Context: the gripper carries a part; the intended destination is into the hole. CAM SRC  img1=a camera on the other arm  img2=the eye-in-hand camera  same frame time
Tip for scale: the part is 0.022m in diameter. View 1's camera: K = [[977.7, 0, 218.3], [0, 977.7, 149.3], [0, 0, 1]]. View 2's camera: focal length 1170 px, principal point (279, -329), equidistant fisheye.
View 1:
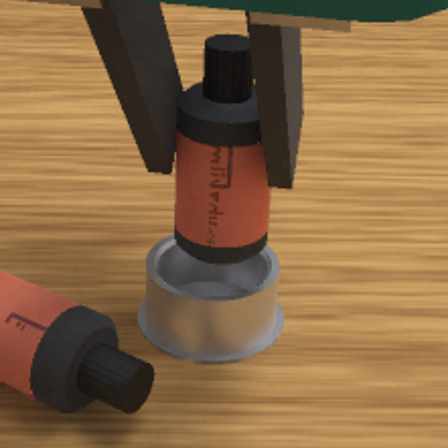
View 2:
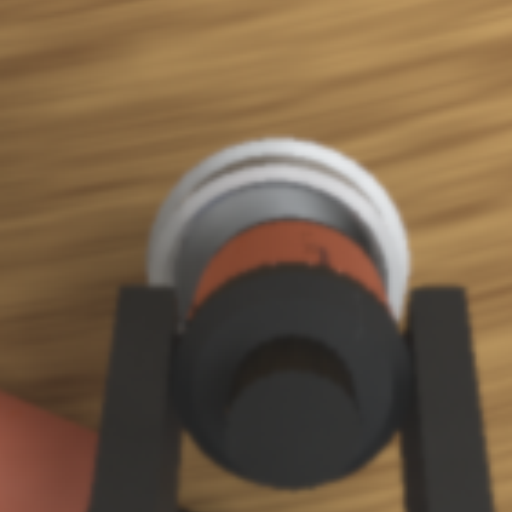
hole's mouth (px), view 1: (212, 262)
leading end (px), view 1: (220, 243)
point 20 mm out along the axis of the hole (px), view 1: (215, 188)
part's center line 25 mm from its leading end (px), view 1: (225, 149)
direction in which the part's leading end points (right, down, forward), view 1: [-0.04, 0.90, 0.44]
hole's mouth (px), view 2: (276, 287)
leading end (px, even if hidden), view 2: (290, 299)
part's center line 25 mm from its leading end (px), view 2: (291, 352)
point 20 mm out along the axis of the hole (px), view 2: (274, 324)
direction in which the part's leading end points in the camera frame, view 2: [0.00, 0.31, 0.95]
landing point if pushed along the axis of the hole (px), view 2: (290, 290)
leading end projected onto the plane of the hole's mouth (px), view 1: (219, 264)

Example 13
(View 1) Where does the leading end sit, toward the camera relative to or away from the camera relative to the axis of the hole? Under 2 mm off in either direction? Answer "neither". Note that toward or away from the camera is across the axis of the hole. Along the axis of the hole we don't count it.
neither

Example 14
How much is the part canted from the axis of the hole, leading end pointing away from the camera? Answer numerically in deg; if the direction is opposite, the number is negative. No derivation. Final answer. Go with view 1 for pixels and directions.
0
